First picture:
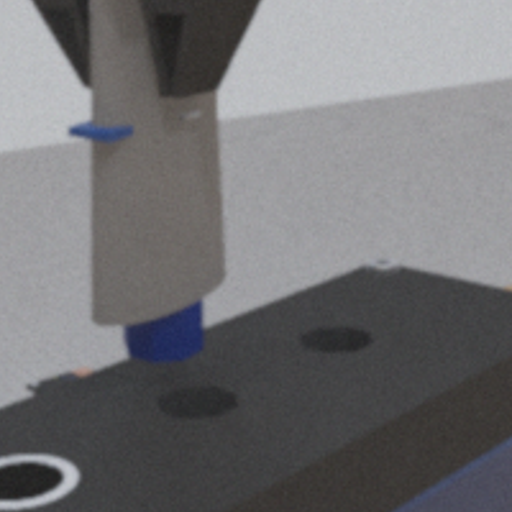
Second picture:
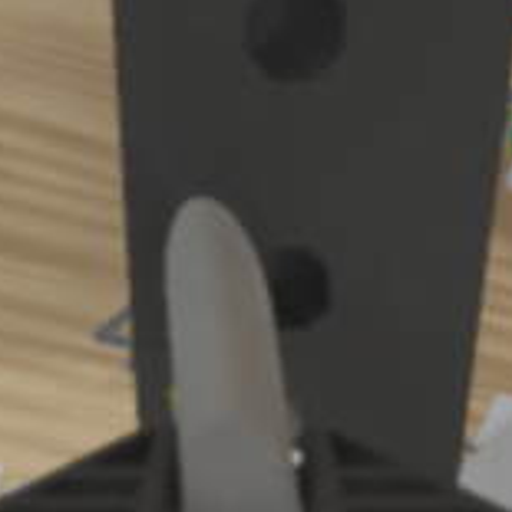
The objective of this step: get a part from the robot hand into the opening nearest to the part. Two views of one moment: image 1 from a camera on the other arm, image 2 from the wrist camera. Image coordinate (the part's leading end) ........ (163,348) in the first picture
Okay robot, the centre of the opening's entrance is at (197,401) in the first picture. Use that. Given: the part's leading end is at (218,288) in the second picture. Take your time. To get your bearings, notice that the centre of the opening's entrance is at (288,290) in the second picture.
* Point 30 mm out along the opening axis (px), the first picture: (187,214)
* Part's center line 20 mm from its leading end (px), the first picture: (160,228)
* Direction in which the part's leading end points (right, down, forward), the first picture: [-0.01, 0.93, 0.37]
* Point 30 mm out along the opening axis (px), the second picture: (304,389)
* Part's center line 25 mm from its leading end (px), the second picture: (228,372)
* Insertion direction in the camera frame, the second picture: [-0.02, -0.54, 0.84]
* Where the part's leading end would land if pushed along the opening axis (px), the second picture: (218,272)
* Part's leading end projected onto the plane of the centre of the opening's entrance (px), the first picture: (165,381)
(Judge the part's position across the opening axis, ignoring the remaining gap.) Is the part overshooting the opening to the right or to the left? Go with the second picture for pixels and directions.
left
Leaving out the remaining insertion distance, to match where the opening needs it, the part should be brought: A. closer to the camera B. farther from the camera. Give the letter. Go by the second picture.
B
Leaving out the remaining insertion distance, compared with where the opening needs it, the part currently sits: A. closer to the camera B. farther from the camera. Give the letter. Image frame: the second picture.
A
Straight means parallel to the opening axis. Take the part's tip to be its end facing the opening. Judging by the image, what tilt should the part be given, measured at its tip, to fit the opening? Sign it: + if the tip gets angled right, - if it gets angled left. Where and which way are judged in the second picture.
2°
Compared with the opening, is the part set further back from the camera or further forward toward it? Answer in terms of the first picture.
Further back
